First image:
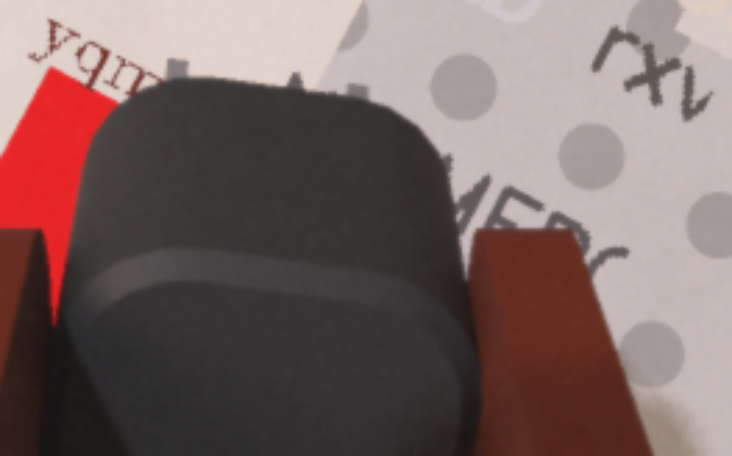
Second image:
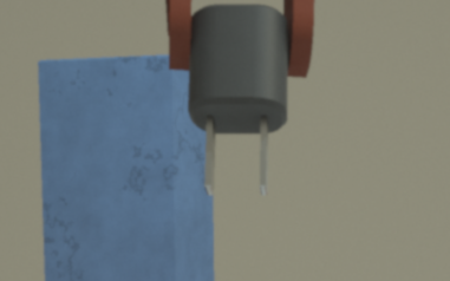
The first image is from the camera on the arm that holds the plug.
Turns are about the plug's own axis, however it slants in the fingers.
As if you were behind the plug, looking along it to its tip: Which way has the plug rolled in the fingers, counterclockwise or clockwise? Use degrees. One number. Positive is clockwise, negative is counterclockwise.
8

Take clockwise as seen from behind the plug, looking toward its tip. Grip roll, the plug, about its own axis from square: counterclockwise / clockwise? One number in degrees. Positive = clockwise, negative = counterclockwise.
8

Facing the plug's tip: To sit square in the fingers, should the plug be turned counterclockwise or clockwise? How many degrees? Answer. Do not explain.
8° clockwise

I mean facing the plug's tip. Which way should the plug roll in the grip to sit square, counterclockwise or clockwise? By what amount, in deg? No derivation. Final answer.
8° clockwise
